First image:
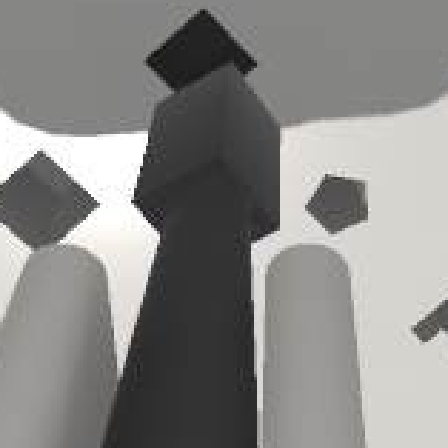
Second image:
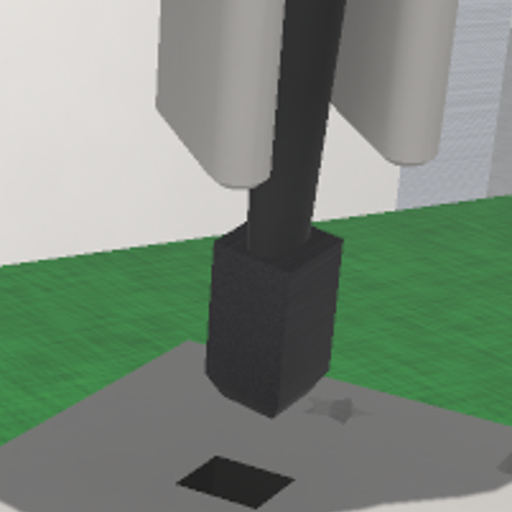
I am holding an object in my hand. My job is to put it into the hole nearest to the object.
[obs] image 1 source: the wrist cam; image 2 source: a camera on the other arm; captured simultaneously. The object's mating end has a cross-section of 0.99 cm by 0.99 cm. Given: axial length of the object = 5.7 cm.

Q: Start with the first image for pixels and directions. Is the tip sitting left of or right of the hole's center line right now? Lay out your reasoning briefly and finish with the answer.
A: Tip at (220, 99), hole at (201, 62)
Gap along the axis ≈ 10.9 mm
Pushed straight in, it lands at (218, 68)
Its miss has a component of 16.5 px right
Scale that way ≈ 7.96 px/mm
Offset = 16.5 / 7.96 = 2.1 mm
=> Right
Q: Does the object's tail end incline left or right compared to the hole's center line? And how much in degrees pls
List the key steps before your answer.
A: Tip at (220, 99)
30 mm back along its center line: (195, 297)
If it were straight, that would be at (233, 236)
The difference has a component of 42.0 px left
At about 12.44 px/mm, that's 42.0 / 12.44 = 3.4 mm
Its tail end leans asin(3.4 / 30) = 7° that way, so its tip points right
=> Left, 7°
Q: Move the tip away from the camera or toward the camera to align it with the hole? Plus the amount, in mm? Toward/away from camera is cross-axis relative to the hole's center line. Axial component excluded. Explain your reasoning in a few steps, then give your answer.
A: The first image: tip at (220, 99), hole at (201, 62)
The second image: tip at (265, 394), hole at (235, 481)
Let g be the gap along the axis, d the offset away from the first image's camera, and s the offset to the right in the first image
s ≈ 2.1 mm
In the first image it looks 4.3 mm out along the axis: 0.32 g + 0.95 d - 0.03 s = 4.3
In the second image it looks 9.9 mm out along the axis: 0.91 g - 0.37 d + 0.18 s = 9.9
Solving: g = 10.8 mm, d = 0.9 mm
=> Toward, 0.9 mm
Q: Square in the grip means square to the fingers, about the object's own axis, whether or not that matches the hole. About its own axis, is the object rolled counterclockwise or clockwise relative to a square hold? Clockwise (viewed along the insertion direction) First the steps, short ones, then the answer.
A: Across its tip, its midline runs from (196, 113) to (245, 86)
Square in the fingers, that would run from (191, 99) to (250, 99)
So it's rolled about 32° counterclockwise
=> Counterclockwise
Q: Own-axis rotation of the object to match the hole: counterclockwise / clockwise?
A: Counterclockwise
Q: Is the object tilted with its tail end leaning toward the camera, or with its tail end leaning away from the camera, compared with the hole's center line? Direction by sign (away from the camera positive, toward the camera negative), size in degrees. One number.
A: 11
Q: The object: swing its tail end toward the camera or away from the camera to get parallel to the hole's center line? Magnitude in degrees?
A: Toward, 11°
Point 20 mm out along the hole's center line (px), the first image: (203, 125)
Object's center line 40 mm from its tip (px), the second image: (294, 68)
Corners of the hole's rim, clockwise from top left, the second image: (174, 484), (216, 455), (296, 479), (256, 509)
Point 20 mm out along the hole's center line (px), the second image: (252, 316)
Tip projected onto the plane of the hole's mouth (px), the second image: (255, 483)
